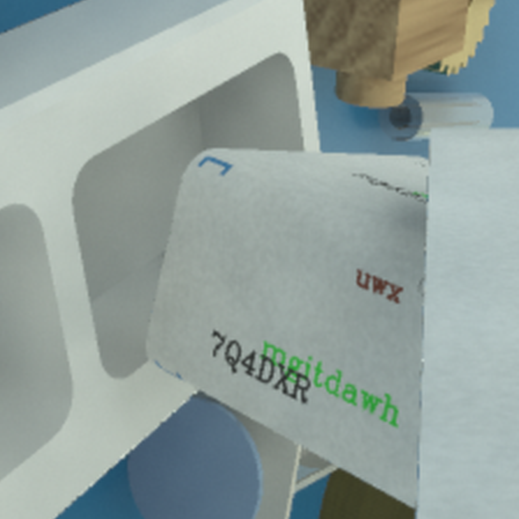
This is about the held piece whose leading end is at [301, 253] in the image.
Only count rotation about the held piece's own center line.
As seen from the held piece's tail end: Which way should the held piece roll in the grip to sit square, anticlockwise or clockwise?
anticlockwise

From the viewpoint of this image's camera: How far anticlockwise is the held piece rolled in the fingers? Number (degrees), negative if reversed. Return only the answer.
-20

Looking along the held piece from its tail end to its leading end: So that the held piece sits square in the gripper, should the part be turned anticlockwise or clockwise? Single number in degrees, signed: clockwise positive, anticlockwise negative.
-20

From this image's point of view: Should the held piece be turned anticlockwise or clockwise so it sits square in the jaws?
anticlockwise
